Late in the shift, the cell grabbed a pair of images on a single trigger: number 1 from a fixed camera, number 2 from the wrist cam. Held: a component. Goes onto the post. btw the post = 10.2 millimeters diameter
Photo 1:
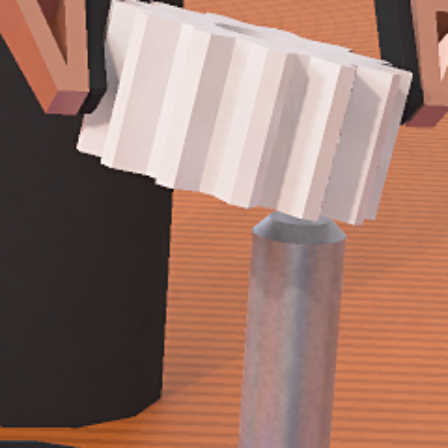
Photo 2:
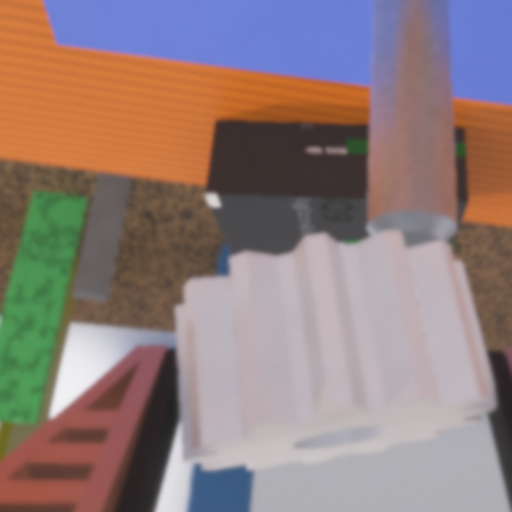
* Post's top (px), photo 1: (300, 217)
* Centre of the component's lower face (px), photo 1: (225, 181)
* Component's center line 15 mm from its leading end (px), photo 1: (260, 43)
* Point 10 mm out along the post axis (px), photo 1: (306, 126)
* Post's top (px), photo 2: (411, 242)
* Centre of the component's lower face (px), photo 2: (321, 292)
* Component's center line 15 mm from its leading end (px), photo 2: (342, 429)
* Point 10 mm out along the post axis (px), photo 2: (412, 332)
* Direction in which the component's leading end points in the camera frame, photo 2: [-0.16, -0.86, 0.48]
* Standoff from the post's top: 4.9 mm
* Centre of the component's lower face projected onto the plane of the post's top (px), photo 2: (324, 251)
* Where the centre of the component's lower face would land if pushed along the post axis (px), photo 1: (223, 227)

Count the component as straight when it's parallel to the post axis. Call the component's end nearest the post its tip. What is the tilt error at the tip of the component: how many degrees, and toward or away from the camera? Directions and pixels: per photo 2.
2° away from the camera

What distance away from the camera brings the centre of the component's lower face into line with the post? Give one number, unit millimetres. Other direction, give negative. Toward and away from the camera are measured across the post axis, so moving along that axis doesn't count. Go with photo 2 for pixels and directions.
-3.5

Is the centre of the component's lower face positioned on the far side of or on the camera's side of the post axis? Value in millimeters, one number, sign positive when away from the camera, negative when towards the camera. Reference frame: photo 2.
3.5

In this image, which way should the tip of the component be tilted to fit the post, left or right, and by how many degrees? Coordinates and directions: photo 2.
Right, 12 degrees

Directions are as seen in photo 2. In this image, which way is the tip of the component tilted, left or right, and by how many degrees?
Left, 12 degrees
